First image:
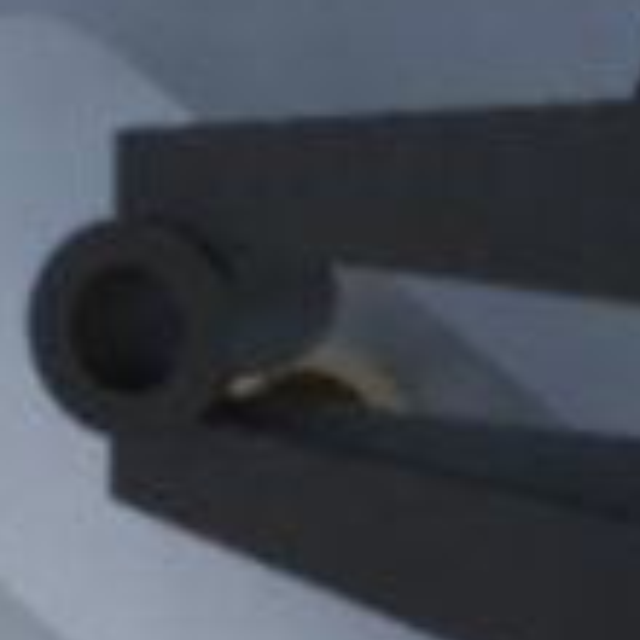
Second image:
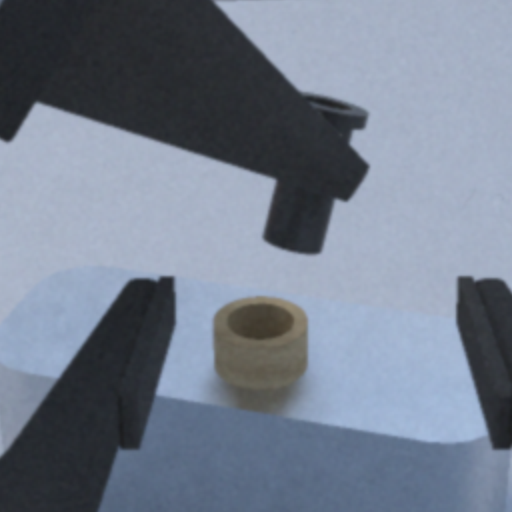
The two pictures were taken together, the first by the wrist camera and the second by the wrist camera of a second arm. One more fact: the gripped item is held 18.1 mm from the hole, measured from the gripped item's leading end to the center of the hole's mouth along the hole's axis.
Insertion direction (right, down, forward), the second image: [-0.01, 0.86, 0.52]
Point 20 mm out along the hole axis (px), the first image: (288, 456)

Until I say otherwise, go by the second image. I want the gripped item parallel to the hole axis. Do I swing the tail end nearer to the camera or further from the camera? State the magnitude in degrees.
Nearer, 14 degrees

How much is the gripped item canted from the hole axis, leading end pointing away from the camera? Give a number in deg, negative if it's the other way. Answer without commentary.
-14
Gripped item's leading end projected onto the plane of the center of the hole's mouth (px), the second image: (292, 350)
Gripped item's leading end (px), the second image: (292, 243)
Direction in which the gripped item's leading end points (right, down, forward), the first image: [0.41, 0.00, 0.91]

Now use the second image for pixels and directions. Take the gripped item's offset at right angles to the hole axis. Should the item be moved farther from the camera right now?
Yes

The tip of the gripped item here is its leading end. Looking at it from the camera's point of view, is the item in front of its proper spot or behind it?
front
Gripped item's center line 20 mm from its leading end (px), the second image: (326, 107)

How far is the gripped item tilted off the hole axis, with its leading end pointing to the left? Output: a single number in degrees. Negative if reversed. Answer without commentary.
+14

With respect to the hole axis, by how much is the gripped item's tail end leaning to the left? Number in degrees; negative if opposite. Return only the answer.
-14
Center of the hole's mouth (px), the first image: (302, 446)
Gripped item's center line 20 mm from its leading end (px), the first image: (131, 328)
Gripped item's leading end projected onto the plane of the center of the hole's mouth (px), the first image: (283, 303)
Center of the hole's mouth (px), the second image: (260, 321)
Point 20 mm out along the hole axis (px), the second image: (258, 205)
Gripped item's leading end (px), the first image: (268, 294)

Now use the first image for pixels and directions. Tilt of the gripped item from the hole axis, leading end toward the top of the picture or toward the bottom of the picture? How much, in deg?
Up, 7 degrees

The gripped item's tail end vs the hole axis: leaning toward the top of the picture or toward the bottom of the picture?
Down

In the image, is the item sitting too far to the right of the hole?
No

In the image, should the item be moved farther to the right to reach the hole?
Yes
